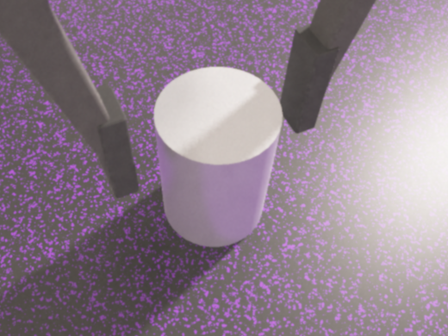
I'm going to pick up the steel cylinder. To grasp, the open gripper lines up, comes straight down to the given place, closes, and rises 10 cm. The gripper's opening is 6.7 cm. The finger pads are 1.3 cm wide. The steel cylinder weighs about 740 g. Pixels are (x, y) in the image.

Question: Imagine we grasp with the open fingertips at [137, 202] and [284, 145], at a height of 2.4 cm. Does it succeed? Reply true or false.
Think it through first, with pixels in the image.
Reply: Way in: clear.
The fingers overlap it by 3.7 cm from their tips.
Width at the pads: 4.4 cm
Once gripped, the pads press on it head-on.
Weight: about 740 g
Center of mass: [215, 163], 0.1 cm horizontally from the middle of where it's gripped
The pads can hold that.
Answer: true
